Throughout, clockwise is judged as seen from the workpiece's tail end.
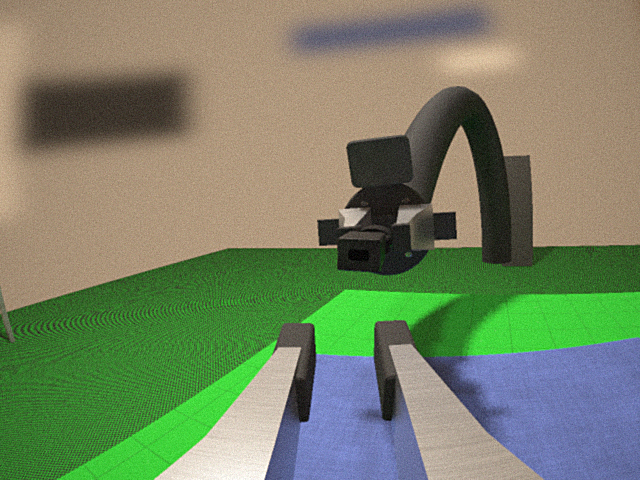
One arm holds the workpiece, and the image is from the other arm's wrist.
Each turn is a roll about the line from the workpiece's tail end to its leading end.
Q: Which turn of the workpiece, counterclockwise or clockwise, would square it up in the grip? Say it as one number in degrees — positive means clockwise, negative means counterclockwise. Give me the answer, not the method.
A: 5
